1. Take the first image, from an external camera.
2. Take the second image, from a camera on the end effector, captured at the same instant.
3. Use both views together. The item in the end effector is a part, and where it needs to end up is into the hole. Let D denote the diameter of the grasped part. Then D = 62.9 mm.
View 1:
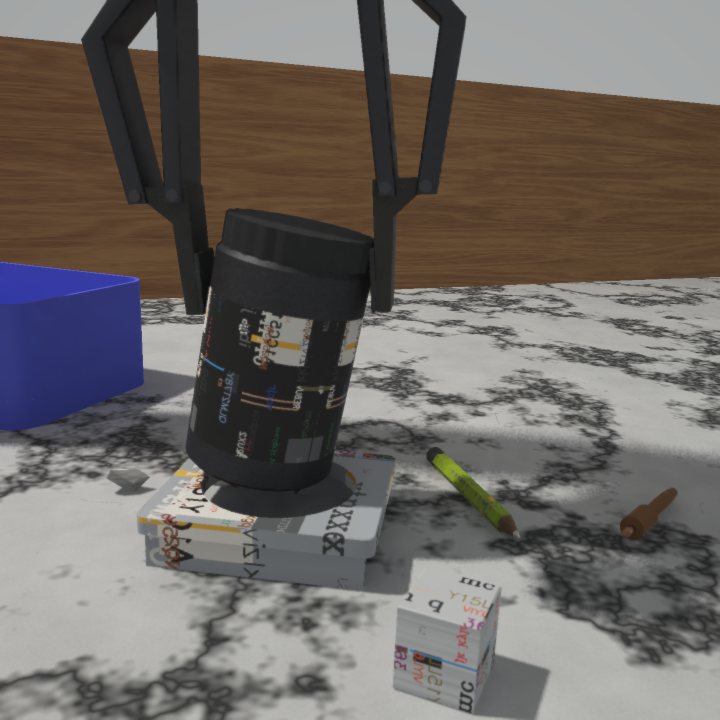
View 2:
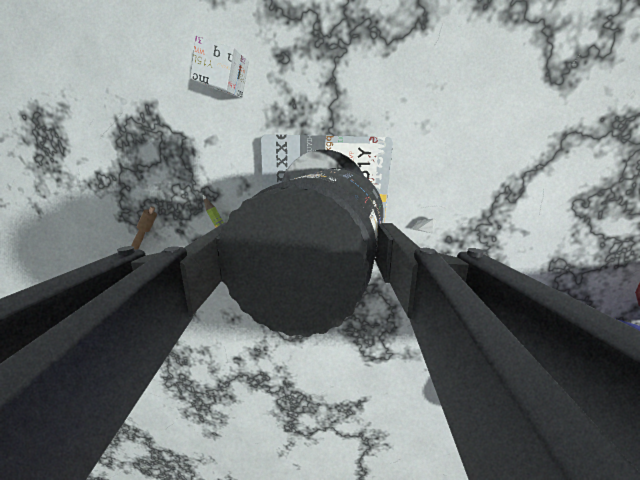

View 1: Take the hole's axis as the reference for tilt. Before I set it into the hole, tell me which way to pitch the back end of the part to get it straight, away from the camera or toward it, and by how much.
Away from the camera by 2°
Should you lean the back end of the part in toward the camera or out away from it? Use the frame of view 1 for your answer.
away
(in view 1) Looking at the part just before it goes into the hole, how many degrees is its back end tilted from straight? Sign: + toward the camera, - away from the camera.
+2°
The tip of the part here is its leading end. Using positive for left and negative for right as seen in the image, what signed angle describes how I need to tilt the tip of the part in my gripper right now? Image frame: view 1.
-10°
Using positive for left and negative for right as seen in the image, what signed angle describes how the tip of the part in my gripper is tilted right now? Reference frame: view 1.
10°
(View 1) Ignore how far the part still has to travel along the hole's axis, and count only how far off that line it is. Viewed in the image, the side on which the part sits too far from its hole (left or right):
Left
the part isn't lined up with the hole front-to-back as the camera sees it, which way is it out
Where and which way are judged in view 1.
back, away from the camera
